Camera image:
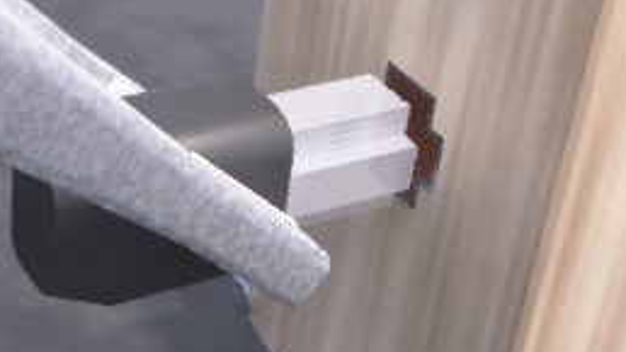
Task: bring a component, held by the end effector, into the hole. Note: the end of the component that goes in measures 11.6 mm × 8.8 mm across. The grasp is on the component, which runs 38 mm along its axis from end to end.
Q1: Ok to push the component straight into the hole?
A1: Yes. It's lined up and straight, so push it straight in.
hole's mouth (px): (401, 135)
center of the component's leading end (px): (383, 139)
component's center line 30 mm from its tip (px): (116, 201)
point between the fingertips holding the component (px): (236, 209)
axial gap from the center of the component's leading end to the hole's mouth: 2 mm
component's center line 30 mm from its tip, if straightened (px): (116, 201)
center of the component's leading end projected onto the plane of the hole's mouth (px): (400, 134)
